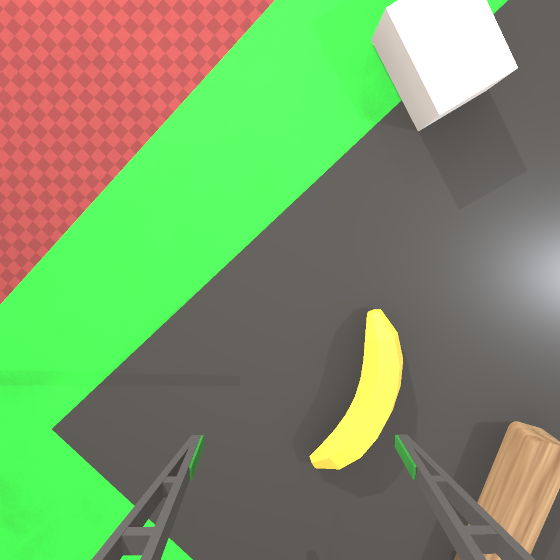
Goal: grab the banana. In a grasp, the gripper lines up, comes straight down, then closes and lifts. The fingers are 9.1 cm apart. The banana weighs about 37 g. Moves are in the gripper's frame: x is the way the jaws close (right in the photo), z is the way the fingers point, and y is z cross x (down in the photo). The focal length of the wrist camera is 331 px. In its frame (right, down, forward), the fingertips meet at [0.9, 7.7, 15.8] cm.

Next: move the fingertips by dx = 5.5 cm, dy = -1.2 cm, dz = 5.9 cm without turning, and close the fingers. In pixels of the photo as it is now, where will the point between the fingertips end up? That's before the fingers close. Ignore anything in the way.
[379, 368]

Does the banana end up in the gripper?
Yes
